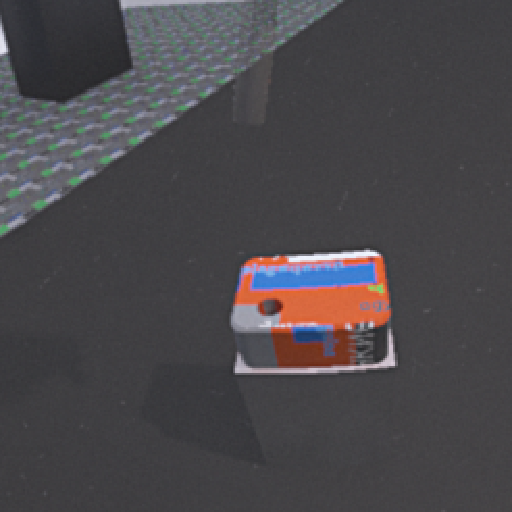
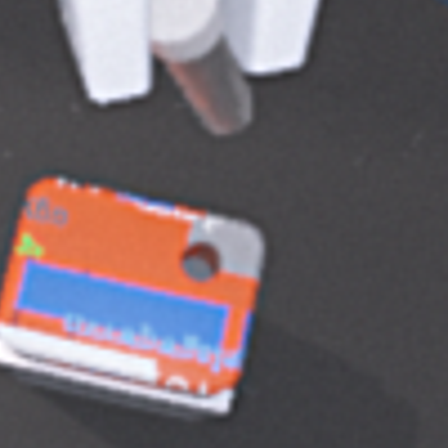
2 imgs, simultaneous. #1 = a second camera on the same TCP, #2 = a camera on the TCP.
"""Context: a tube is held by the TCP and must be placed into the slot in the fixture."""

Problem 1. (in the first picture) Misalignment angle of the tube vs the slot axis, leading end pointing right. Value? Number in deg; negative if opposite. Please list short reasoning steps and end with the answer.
Leading end at (248,120)
20 mm back along its center line: (256,41)
If it were straight, that would be at (235,43)
The difference has a component of 21.0 px right
At about 4.23 px/mm, that's 21.0 / 4.23 = 5.0 mm
Its top leans asin(5.0 / 20) = 14° that way, so its leading end points left
Final answer: -14

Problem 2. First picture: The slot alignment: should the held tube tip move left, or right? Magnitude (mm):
3.6 mm left

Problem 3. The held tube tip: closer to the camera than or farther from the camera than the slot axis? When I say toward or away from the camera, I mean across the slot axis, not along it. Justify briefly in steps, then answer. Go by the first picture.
Leading end at (248,120), slot at (269,306)
Gap along the axis ≈ 75.0 mm
Pushed straight in, it lands at (284,323)
Its miss has a component of 19.3 px closer to the camera
Scale that way ≈ 2.11 px/mm
Offset = 19.3 / 2.11 = 9.1 mm
Final answer: closer

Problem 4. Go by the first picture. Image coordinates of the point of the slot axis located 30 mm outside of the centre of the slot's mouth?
(256,241)

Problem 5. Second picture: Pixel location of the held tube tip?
(226,108)

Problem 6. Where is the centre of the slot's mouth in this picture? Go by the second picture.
(201,261)

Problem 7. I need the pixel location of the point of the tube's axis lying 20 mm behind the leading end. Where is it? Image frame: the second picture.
(205,68)

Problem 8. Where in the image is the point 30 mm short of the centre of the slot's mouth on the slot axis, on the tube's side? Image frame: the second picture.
(217,233)

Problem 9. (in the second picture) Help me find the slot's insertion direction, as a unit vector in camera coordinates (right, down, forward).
[-0.07, 0.25, 0.96]

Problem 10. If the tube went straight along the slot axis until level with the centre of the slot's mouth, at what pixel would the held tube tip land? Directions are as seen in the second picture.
(185,219)

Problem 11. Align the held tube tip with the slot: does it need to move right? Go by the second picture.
yes
